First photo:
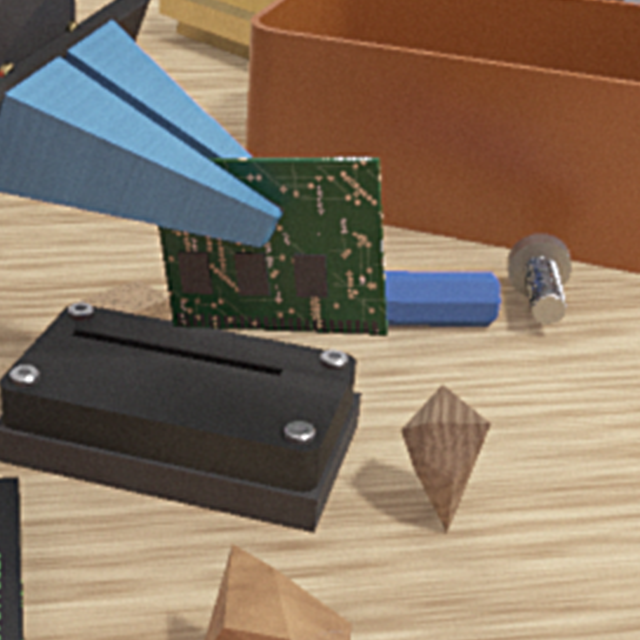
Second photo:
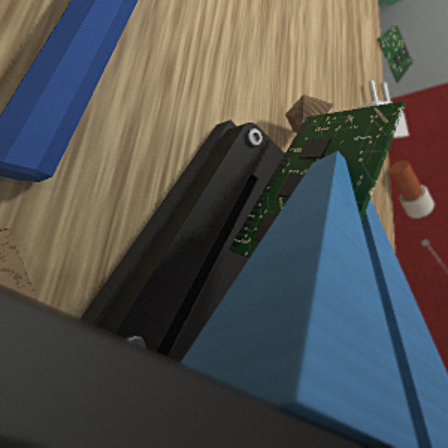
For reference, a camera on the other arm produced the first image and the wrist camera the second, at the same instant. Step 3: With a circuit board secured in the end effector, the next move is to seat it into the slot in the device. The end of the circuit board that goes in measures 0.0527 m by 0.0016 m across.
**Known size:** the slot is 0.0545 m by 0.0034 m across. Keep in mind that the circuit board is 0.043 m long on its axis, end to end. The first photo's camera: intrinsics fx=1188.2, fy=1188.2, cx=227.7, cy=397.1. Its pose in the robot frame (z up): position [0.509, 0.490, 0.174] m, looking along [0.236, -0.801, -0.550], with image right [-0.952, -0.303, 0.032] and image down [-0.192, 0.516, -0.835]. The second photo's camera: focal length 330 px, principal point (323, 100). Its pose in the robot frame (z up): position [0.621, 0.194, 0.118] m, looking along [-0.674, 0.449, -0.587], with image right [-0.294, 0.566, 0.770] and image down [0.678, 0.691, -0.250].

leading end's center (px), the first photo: (277, 330)
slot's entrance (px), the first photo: (174, 351)
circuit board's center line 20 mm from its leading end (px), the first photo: (269, 253)
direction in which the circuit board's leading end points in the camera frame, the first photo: [0.11, 0.86, 0.50]
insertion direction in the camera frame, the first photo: [-0.03, 0.83, 0.55]
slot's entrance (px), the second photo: (216, 250)
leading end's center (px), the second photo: (273, 175)
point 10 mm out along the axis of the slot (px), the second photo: (236, 250)
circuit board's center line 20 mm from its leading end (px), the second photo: (314, 176)
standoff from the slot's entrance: 11.1 mm
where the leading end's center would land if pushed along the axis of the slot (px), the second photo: (252, 179)
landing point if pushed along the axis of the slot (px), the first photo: (275, 370)
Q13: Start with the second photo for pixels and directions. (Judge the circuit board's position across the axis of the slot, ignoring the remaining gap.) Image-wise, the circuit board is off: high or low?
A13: High
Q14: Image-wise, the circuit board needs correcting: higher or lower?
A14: Lower
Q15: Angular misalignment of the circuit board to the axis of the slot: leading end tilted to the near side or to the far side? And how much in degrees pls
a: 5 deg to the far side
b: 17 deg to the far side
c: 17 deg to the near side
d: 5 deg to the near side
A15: a
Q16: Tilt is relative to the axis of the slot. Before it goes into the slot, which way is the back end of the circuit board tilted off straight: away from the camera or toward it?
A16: The back end is tilted 5° toward the camera.
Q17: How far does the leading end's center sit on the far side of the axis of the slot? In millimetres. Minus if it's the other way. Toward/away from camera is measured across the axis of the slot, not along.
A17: 14.4
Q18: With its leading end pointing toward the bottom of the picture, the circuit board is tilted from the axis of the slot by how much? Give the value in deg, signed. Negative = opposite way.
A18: -7
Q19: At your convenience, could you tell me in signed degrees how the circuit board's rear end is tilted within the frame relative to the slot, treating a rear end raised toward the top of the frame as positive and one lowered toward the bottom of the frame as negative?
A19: -7°
